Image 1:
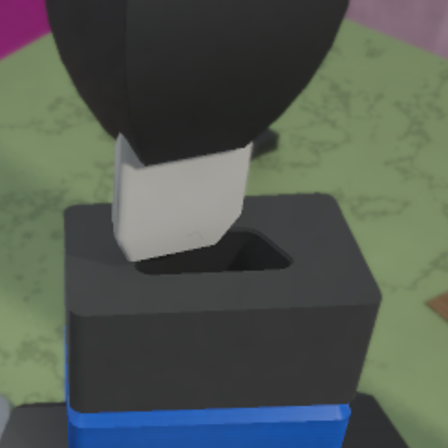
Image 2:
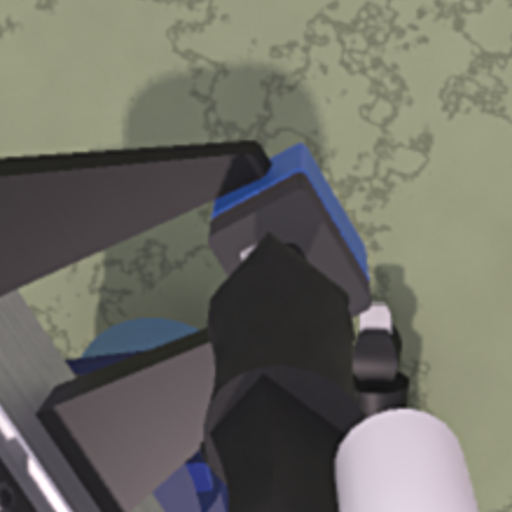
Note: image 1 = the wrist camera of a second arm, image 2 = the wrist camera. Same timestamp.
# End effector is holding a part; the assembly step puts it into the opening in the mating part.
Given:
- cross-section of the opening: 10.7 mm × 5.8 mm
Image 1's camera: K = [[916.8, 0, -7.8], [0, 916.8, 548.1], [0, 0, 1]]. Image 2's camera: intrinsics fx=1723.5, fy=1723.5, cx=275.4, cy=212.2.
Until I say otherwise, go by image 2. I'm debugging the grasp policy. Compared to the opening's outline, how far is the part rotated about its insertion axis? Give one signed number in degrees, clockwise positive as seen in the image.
-21°
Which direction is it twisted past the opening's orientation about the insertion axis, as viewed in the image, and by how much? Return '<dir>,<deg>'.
counterclockwise,21
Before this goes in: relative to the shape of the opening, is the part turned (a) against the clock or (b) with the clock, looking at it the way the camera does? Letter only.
a
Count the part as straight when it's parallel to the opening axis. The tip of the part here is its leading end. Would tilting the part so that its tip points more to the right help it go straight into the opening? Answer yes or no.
yes
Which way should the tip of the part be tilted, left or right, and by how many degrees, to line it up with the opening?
Right, 2 degrees
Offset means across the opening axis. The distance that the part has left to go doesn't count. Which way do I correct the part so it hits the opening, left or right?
right
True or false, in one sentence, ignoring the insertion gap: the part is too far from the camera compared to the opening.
False, it is not too far from the camera.
